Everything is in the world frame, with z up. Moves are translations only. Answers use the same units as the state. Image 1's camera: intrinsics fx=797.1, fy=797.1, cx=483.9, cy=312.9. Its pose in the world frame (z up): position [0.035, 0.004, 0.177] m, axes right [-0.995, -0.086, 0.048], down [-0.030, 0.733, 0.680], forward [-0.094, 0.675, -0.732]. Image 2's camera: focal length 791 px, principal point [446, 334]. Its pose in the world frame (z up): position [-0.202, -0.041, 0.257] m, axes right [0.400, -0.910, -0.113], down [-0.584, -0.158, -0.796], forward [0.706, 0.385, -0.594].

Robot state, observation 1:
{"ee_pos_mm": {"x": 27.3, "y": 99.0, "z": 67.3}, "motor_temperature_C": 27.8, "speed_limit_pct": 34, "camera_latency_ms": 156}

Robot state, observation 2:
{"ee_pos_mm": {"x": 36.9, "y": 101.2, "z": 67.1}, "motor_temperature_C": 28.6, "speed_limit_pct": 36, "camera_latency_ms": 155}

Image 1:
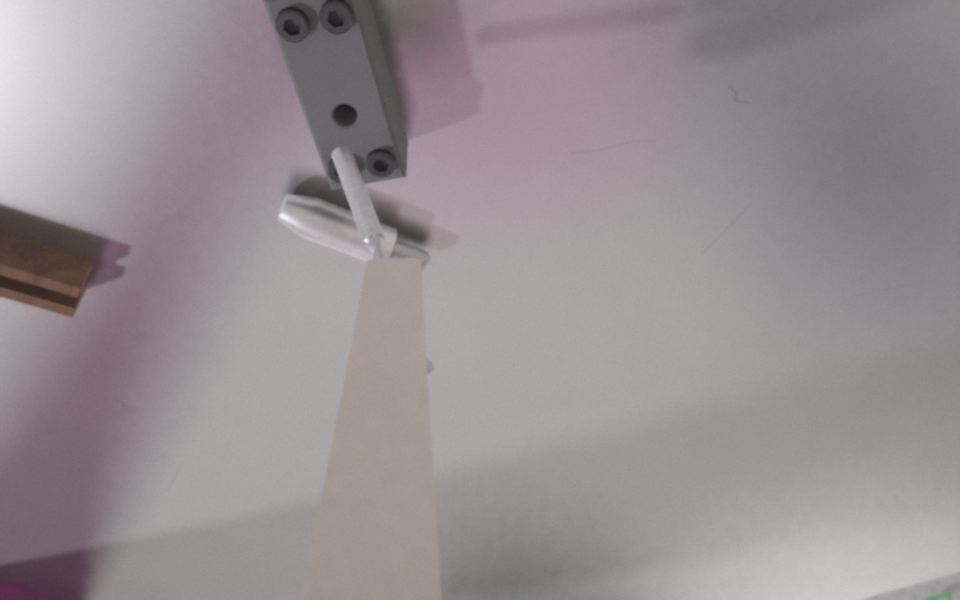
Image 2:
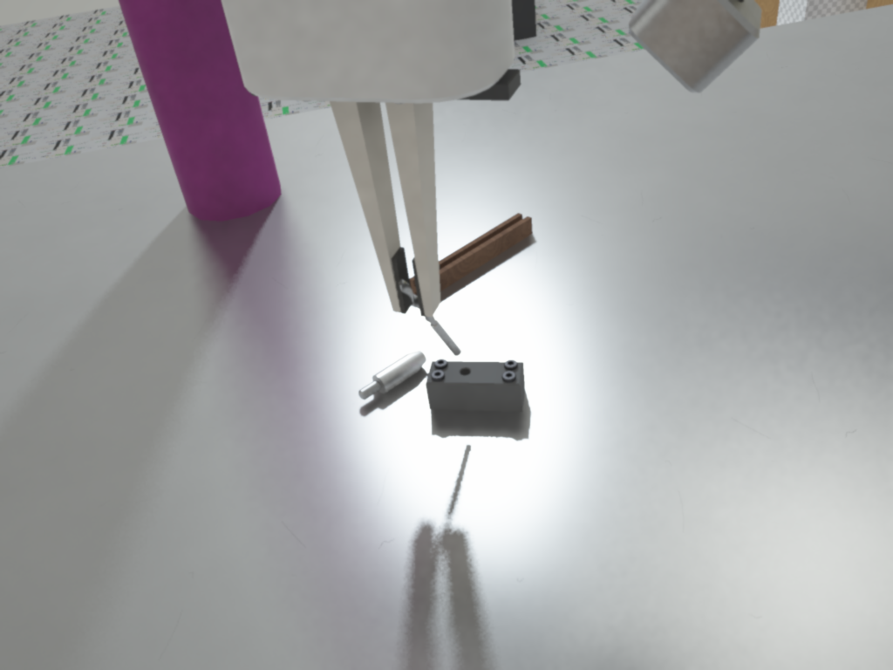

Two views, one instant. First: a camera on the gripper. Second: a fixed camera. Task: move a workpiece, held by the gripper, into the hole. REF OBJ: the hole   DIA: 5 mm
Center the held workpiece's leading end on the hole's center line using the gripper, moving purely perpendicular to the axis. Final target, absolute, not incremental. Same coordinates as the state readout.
{"x": 36.8, "y": 98.7, "z": 67.1}
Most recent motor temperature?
28.6 C
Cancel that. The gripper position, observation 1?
{"x": 27.3, "y": 99.0, "z": 67.3}
